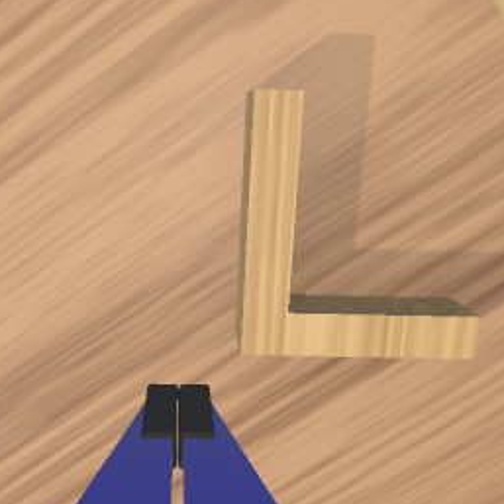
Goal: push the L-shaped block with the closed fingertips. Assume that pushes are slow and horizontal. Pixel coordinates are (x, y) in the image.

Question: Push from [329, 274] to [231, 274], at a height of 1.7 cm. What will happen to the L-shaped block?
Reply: It slides along with almost no turn.
